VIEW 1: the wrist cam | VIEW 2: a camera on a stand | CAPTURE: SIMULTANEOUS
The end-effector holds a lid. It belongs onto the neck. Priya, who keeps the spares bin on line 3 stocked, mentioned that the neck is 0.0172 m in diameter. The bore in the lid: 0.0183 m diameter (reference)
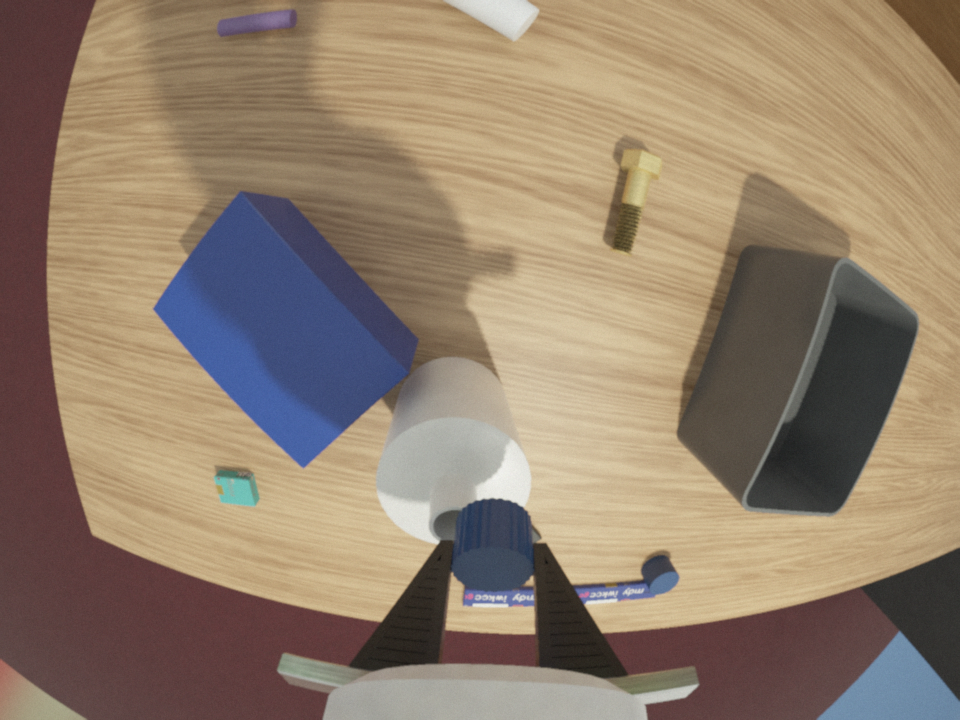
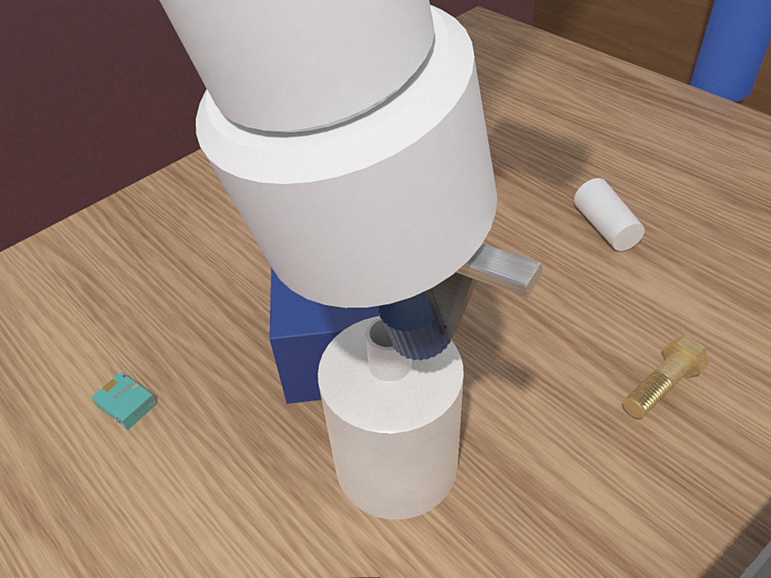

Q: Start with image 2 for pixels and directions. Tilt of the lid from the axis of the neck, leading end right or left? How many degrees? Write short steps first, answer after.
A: Leading end at (421, 332)
10 mm back along its center line: (416, 317)
If it were straight, that would be at (421, 315)
The difference has a component of 5.5 px left
At about 2.79 px/mm, that's 5.5 / 2.79 = 2.0 mm
Its tail end leans asin(2.0 / 10) = 12° that way, so its leading end points right
=> right, 12 degrees

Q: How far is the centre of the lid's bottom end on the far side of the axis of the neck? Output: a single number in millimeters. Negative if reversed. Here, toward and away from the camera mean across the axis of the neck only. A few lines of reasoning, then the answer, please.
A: Image 2: leading end at (421, 332), neck at (387, 332)
Image 1: leading end at (494, 523), neck at (454, 526)
Let g be the gap along the axis, d the offset away from image 2's camera, and s the offset to the right in image 2
s ≈ 12.7 mm
In image 2 it looks -0.9 mm out along the axis: 0.64 g + 0.77 d - 0.03 s = -0.9
In image 1 it looks -0.8 mm out along the axis: 0.63 g - 0.62 d - 0.46 s = -0.8
Solving: g = 4.0 mm, d = -4.0 mm
=> -4.0

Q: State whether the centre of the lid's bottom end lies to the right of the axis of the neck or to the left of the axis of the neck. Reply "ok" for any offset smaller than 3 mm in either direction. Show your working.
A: Leading end at (421, 332), neck at (387, 332)
Gap along the axis ≈ 4.0 mm
Pushed straight on, it lands at (422, 339)
Its miss has a component of 33.8 px right
Scale that way ≈ 2.66 px/mm
Offset = 33.8 / 2.66 = 12.7 mm
=> right

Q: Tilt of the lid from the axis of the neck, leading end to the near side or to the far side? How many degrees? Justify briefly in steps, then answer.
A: Leading end at (421, 332)
10 mm back along its center line: (416, 317)
If it were straight, that would be at (421, 315)
The difference has a component of 1.8 px to the near side
At about 2.1 px/mm, that's 1.8 / 2.1 = 0.9 mm
Its tail end leans asin(0.9 / 10) = 5° that way, so its leading end points to the far side
=> far side, 5 degrees
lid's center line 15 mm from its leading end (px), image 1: (492, 560)
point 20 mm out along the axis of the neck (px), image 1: (455, 568)
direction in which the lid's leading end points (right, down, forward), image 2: [0.24, 0.60, 0.76]
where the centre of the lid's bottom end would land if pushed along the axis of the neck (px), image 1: (493, 515)
